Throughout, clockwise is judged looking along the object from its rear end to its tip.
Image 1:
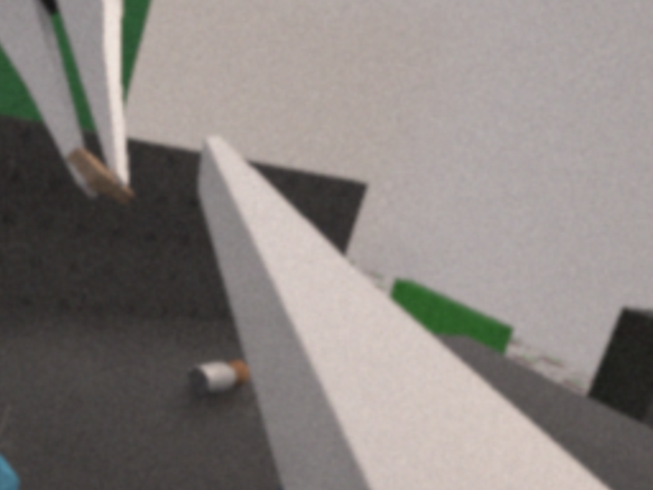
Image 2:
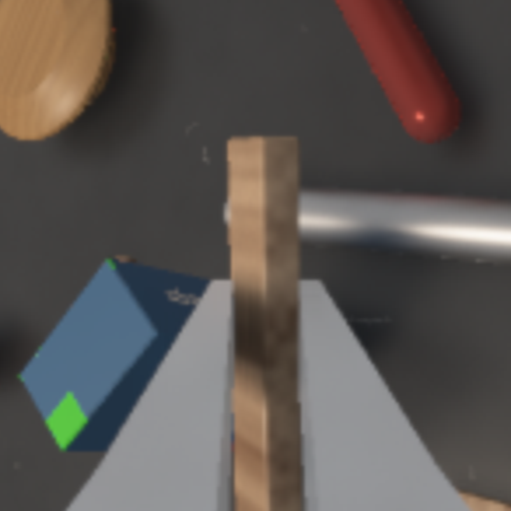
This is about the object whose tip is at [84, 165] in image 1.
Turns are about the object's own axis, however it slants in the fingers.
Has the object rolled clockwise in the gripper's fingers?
Yes
